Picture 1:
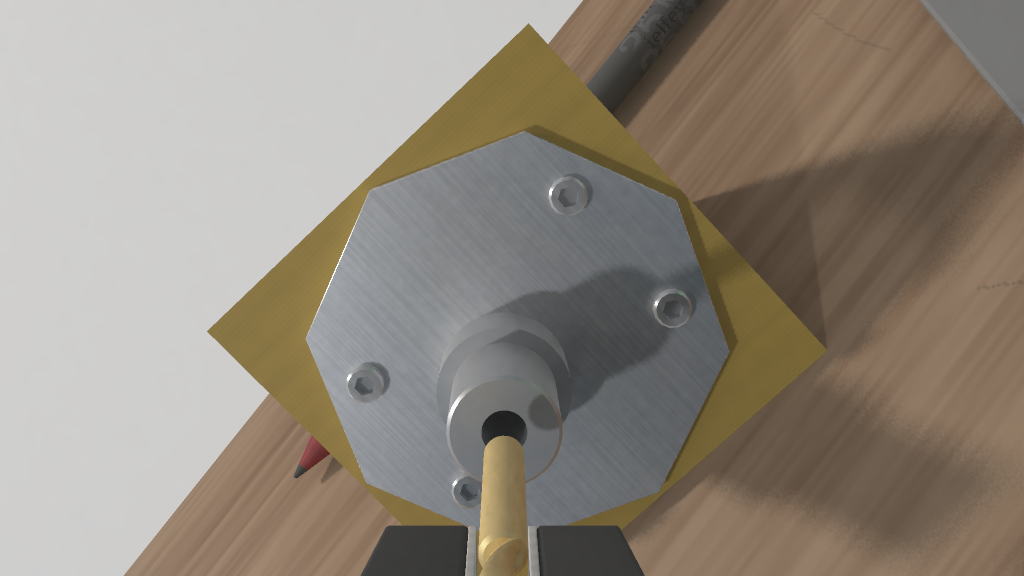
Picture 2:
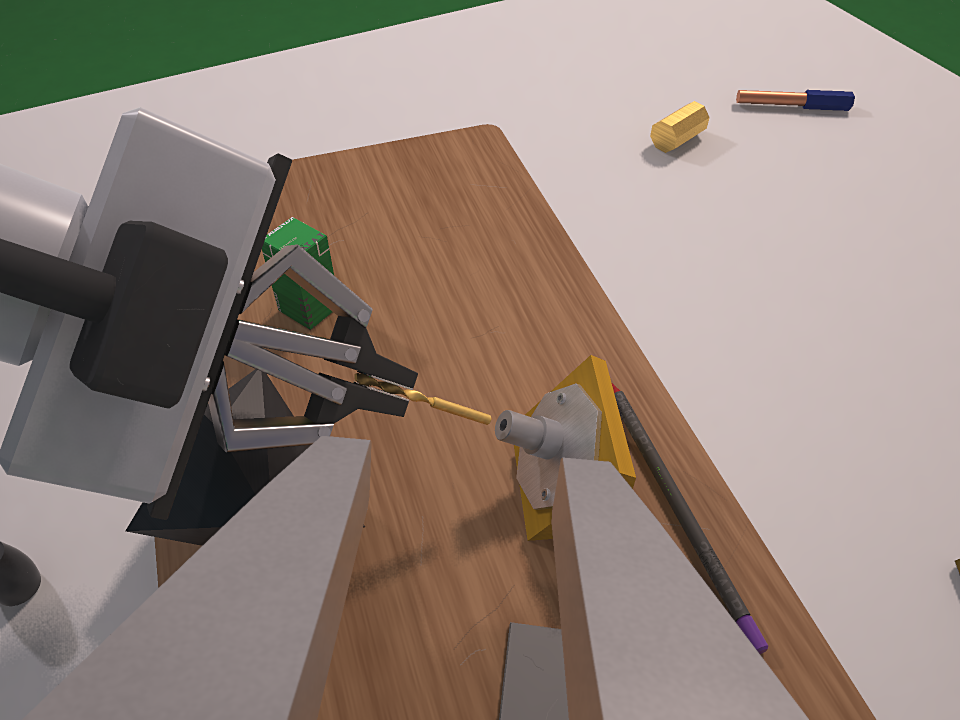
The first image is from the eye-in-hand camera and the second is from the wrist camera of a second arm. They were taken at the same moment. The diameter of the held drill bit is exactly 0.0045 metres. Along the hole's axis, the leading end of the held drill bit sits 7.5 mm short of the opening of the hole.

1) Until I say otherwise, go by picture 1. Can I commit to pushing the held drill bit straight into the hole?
Yes. It's lined up and straight, so push it straight in.
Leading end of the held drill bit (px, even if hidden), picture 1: [504, 453]
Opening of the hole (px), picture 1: [504, 432]
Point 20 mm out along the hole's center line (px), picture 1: [504, 492]
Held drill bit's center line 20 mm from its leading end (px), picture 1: [503, 521]
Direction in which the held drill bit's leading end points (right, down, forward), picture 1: [0.00, -0.19, 0.98]
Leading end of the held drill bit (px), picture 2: [489, 420]
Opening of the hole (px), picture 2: [503, 424]
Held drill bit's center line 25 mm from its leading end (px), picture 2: [439, 403]
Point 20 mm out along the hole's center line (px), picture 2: [464, 412]
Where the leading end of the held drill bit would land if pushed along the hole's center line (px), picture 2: [503, 424]
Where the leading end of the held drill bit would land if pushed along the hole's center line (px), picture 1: [503, 433]
